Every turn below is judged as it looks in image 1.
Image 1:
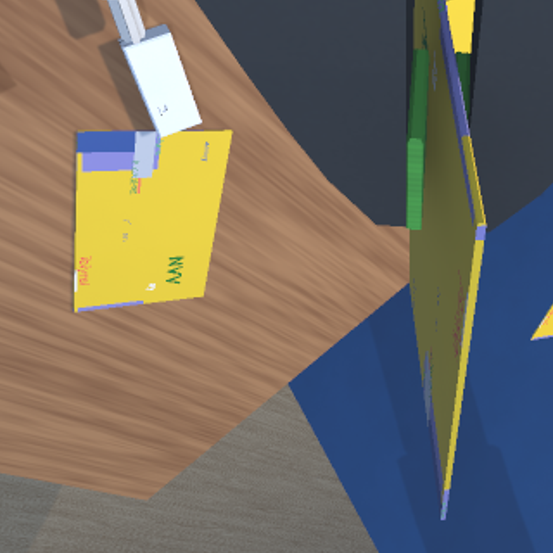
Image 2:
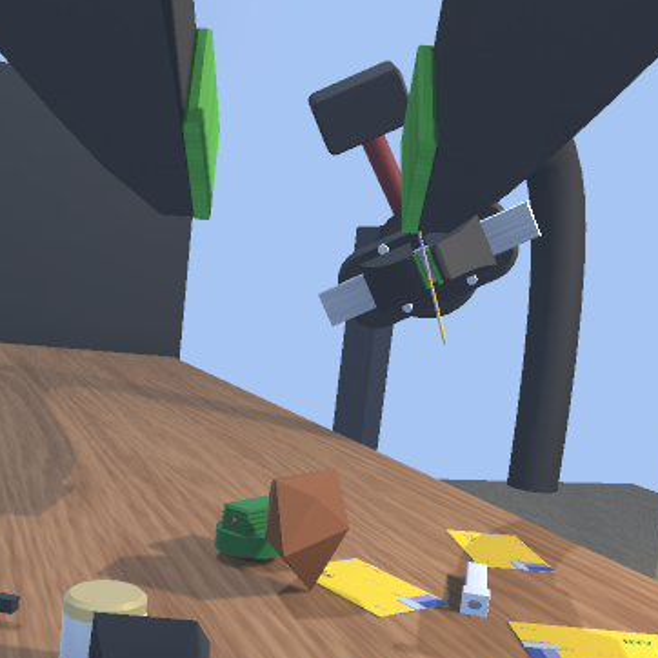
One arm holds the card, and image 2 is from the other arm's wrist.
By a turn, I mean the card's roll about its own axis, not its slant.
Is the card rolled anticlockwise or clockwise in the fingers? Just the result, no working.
anticlockwise
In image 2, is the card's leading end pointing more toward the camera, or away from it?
toward
